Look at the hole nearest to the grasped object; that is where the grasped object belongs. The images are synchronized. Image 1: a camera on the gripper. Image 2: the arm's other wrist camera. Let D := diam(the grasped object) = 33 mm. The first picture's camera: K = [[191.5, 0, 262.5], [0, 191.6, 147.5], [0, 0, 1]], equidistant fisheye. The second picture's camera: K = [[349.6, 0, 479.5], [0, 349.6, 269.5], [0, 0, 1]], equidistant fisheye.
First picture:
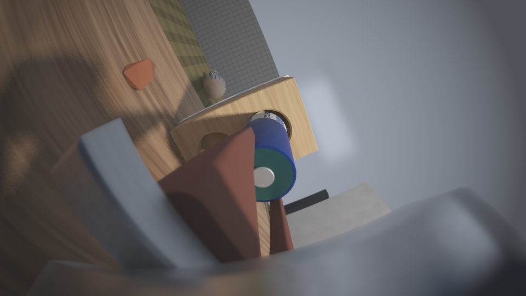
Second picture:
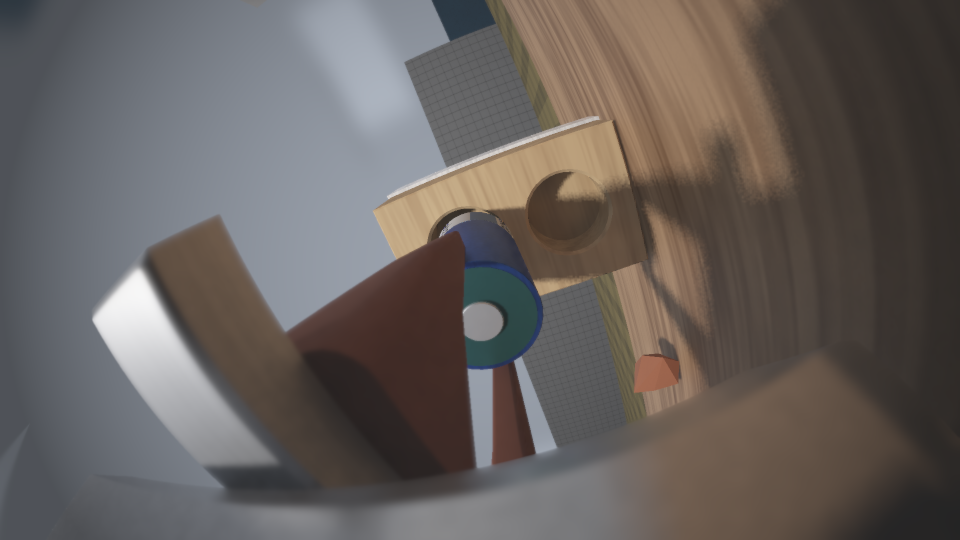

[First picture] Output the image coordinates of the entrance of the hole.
x=268, y=132

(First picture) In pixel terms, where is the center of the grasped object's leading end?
x=265, y=133

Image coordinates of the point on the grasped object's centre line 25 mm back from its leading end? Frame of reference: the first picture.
x=264, y=146

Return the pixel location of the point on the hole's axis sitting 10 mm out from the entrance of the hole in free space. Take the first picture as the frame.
x=269, y=136

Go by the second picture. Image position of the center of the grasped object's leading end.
x=476, y=249

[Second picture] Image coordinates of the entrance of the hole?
x=469, y=248

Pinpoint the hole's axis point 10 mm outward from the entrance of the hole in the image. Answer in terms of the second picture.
x=467, y=257

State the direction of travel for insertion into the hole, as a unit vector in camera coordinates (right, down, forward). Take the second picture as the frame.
[0.07, -0.41, 0.91]

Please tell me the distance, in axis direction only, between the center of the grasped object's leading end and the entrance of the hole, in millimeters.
1.9

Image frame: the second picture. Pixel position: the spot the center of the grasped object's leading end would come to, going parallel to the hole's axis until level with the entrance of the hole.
x=476, y=248

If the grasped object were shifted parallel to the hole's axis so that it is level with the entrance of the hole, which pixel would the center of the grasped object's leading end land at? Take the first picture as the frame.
x=265, y=132

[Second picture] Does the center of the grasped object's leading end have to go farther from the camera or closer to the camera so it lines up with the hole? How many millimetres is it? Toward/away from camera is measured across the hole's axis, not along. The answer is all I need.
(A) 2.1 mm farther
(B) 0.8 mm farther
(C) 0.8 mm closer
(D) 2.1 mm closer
B

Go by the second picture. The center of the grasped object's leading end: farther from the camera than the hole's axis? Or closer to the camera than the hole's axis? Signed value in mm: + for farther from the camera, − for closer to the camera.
-0.8

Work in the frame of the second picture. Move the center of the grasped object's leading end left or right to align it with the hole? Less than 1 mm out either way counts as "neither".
left

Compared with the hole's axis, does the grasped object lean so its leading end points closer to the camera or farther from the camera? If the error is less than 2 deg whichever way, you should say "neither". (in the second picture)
farther

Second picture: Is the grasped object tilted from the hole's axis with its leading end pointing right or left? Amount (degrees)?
5 deg left

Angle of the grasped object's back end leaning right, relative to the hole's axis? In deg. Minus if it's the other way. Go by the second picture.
+5

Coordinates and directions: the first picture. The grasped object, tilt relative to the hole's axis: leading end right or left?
right
